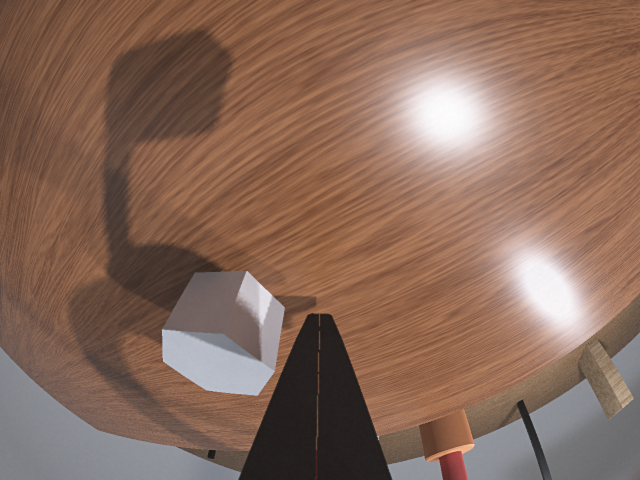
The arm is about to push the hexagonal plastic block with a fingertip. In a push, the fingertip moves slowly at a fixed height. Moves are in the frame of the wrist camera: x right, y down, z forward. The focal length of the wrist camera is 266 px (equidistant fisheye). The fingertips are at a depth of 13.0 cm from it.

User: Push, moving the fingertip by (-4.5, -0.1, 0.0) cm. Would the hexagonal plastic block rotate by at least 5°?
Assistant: Yes

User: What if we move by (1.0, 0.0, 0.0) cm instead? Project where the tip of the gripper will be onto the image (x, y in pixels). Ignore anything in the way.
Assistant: (339, 317)

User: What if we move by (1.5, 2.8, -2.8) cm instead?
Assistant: (354, 394)

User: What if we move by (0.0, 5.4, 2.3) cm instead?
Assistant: (319, 385)
